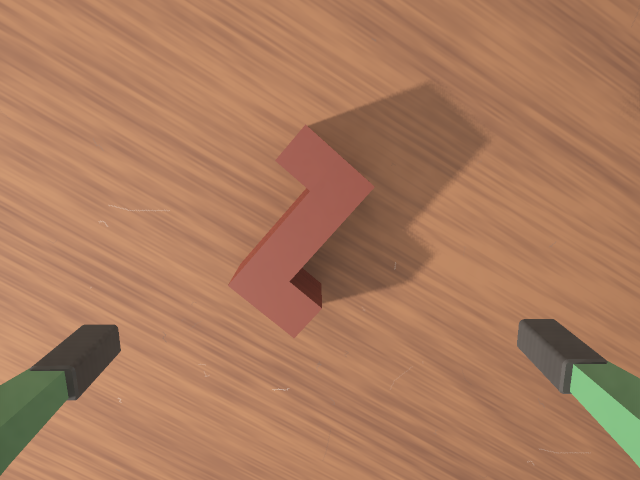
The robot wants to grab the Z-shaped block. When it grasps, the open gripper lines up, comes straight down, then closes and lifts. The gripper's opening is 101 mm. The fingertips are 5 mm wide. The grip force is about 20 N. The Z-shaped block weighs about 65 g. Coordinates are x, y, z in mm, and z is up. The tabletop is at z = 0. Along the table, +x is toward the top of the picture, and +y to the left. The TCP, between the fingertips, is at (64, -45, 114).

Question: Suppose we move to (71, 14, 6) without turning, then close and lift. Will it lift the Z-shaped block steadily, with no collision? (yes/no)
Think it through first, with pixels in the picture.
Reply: Open fingertips: (91, 227) and (299, 225)
Their height above the table: 6 mm
Way in: a finger hits the Z-shaped block at (300, 246).
Answer: no
